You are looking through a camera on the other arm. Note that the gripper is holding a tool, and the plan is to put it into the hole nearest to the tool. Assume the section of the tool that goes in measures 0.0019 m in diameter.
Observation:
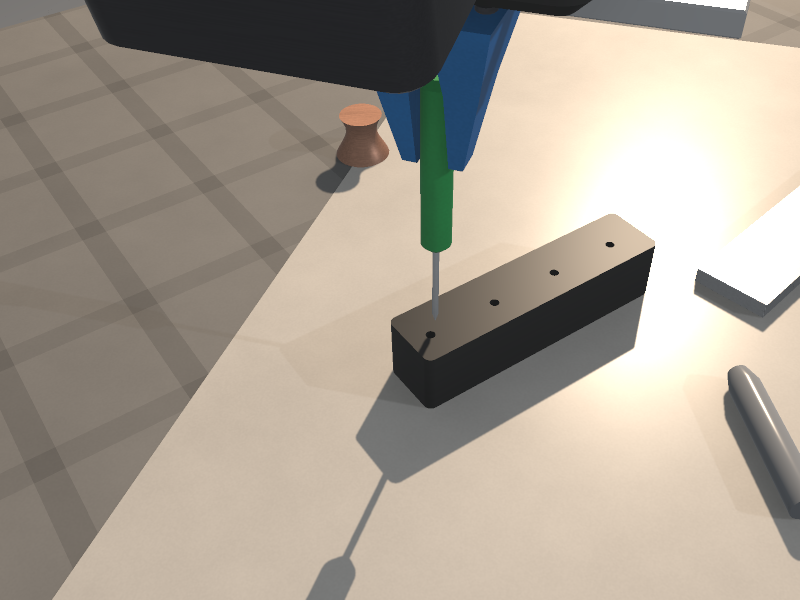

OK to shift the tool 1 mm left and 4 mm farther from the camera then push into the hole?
No. That move goes the wrong way. Move the tool 1 mm left and 4 mm closer to the camera. Then slide it straight in.
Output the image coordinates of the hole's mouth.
(430, 334)
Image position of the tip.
(435, 320)
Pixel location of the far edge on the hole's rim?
(430, 331)
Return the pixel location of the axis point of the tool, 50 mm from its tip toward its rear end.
(436, 183)
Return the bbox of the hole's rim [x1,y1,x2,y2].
[425, 331, 435, 338]
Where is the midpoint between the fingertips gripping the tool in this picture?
(437, 159)
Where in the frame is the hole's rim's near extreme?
(430, 338)
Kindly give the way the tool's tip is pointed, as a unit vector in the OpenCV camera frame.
[0.02, 0.75, 0.67]
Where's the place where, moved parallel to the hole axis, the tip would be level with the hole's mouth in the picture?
(435, 326)
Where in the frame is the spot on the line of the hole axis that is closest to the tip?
(430, 328)
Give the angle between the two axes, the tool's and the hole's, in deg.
1°
